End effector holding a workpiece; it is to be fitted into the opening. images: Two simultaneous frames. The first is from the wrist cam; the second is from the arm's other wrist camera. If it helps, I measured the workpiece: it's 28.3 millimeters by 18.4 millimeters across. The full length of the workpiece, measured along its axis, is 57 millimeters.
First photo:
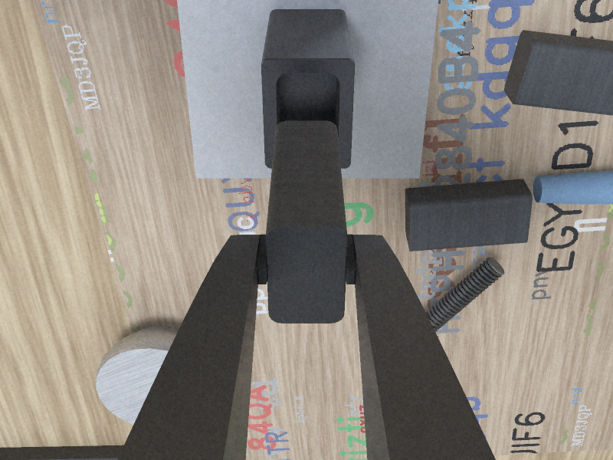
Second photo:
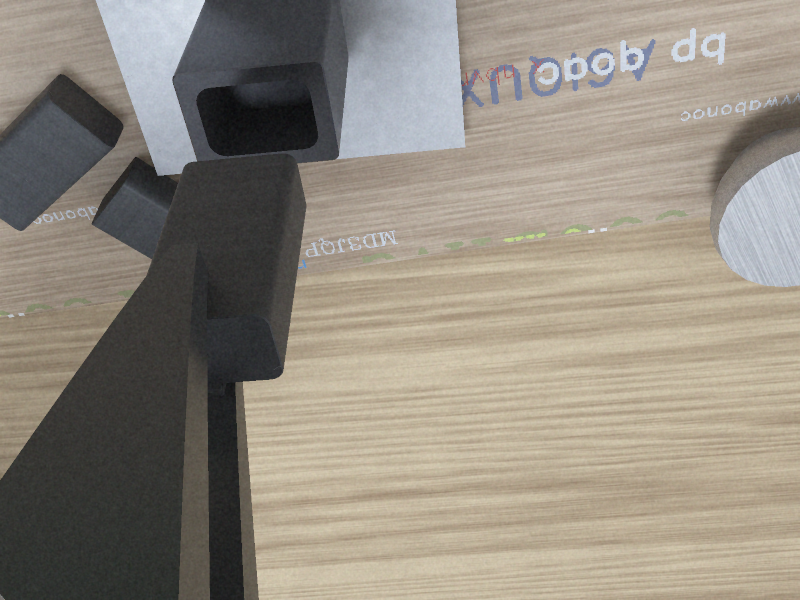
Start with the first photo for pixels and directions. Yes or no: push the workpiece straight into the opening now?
Yes. It's lined up and straight, so slide it straight in.
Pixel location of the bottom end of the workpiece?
(306, 163)
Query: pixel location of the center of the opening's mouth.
(307, 116)
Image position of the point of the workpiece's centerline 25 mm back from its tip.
(306, 205)
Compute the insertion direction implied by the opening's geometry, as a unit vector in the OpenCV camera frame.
[0.00, -0.55, 0.83]
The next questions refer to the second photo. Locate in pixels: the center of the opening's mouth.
(258, 119)
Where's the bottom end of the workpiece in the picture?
(245, 188)
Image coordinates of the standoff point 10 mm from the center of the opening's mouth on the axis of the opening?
(253, 138)
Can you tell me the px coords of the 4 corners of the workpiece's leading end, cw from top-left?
(180, 162), (294, 151), (308, 213), (200, 223)
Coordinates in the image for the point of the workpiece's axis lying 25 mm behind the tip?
(230, 251)
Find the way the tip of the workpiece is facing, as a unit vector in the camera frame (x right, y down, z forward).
[0.00, -0.67, 0.75]
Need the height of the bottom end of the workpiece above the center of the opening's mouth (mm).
33.0
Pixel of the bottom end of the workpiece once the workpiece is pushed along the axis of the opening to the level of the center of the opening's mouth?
(261, 120)
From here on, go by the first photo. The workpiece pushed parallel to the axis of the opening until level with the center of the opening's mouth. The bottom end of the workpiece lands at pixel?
(306, 119)
